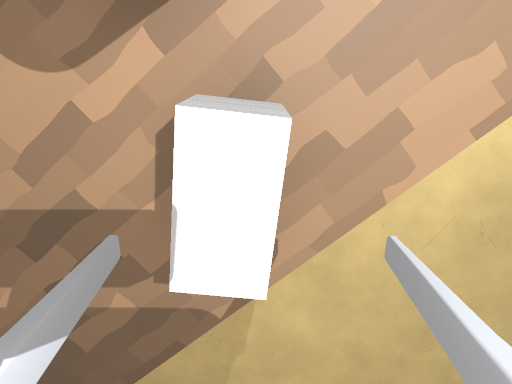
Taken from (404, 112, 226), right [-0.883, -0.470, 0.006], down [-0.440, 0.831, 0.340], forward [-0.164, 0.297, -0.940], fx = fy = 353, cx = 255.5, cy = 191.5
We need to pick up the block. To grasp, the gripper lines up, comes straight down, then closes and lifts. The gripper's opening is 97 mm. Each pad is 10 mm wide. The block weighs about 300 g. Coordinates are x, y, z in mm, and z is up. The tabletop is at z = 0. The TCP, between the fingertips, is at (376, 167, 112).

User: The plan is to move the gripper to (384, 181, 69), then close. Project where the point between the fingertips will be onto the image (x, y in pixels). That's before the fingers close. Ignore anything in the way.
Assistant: (223, 219)

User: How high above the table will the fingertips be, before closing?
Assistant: 69 mm

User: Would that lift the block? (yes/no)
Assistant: no
